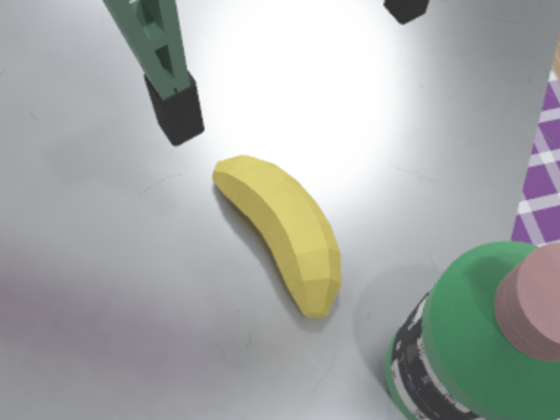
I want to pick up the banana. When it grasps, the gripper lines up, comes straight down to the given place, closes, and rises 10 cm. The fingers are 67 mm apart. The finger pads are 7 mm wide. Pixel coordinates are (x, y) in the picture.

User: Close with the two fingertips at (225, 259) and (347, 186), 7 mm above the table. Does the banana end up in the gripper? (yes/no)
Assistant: yes
